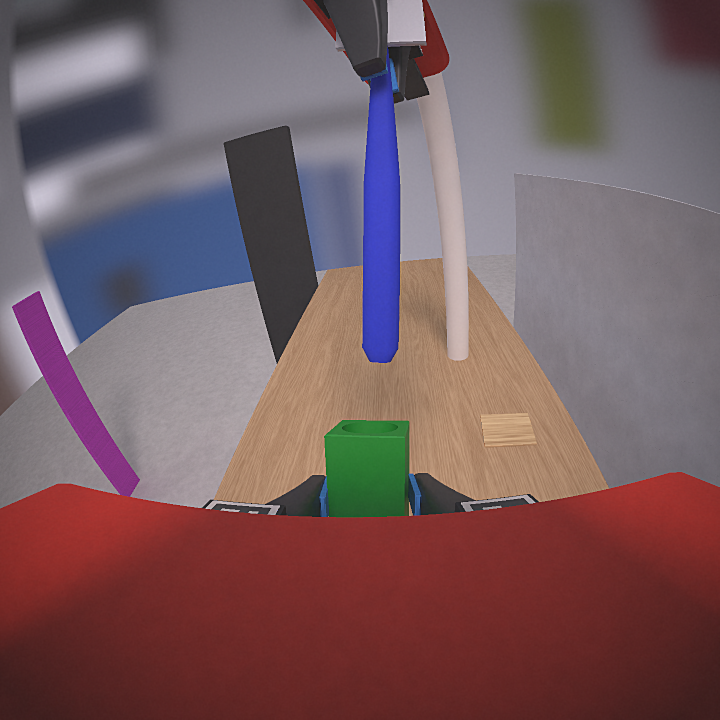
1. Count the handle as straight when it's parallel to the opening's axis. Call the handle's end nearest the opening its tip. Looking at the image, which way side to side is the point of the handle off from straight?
Left
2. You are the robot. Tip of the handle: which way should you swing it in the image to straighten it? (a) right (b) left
a
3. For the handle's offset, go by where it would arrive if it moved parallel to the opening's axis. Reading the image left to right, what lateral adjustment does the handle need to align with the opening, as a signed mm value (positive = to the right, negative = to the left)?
-3.4 mm
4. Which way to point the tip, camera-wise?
Toward the camera.
